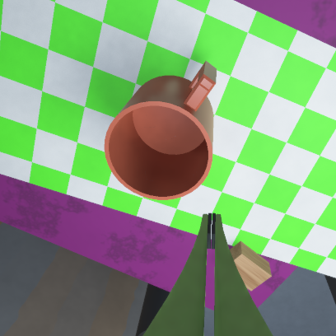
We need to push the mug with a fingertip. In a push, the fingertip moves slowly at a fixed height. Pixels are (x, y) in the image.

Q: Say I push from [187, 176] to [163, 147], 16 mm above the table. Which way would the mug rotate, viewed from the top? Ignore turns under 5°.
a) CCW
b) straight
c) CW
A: c
